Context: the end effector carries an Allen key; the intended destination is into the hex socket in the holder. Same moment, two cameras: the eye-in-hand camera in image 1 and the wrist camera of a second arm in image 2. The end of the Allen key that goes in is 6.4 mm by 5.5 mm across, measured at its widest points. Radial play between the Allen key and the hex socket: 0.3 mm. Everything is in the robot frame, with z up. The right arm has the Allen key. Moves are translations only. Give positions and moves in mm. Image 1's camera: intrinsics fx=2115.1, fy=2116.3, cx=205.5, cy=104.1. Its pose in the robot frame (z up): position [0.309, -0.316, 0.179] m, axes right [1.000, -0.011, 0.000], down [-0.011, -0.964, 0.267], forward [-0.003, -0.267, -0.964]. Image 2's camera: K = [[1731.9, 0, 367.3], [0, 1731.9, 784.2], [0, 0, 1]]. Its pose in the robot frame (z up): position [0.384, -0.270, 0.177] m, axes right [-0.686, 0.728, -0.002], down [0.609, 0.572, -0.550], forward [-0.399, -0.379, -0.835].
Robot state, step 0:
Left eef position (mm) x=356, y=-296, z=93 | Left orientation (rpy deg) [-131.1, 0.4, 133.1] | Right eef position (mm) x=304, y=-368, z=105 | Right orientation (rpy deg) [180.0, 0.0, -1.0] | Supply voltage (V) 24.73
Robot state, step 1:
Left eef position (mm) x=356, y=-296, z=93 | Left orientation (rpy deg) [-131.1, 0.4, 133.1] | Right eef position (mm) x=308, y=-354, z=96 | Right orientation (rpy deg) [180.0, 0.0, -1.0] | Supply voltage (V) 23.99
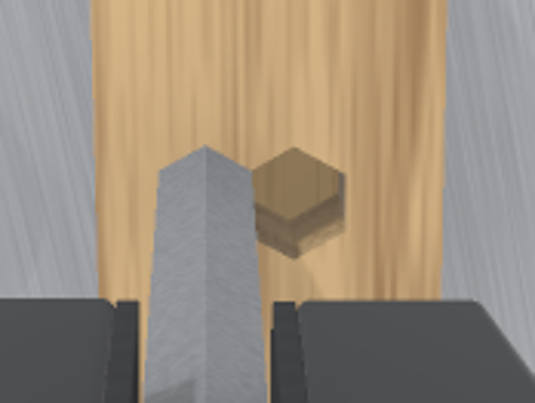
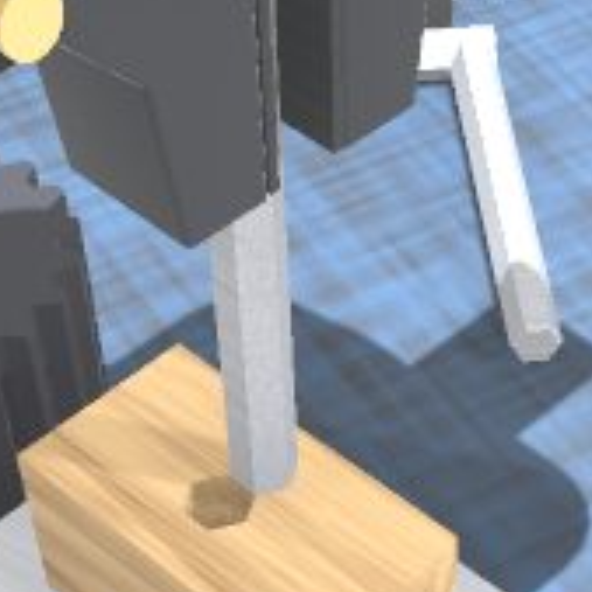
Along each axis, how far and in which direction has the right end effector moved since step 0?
x=4, y=14, z=-9

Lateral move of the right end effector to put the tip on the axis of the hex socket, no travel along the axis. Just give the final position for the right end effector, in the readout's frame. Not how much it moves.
x=313, y=-355, z=96

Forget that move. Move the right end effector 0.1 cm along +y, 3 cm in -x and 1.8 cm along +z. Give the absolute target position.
x=278, y=-353, z=114
